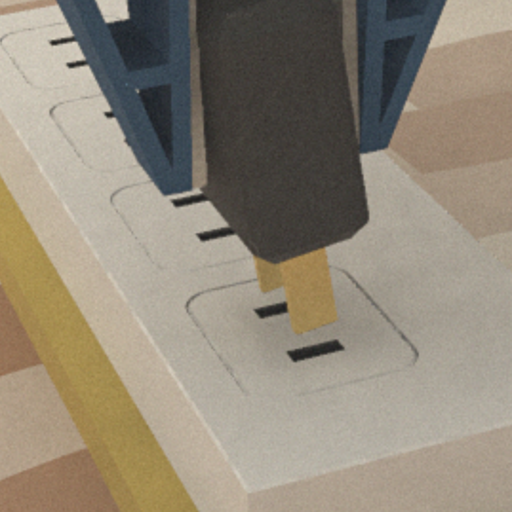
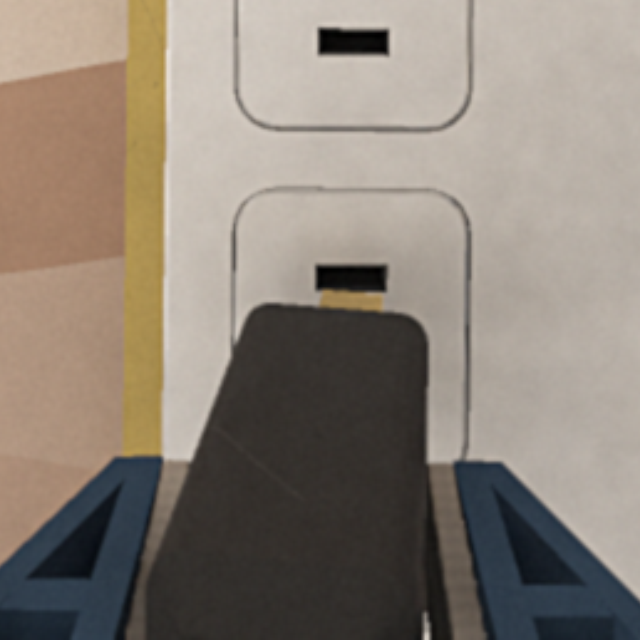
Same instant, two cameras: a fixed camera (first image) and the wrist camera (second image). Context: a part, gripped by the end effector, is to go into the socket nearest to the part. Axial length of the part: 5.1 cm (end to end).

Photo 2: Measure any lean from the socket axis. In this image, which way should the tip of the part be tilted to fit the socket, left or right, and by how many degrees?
Left, 7 degrees
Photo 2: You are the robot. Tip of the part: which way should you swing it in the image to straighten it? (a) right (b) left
b
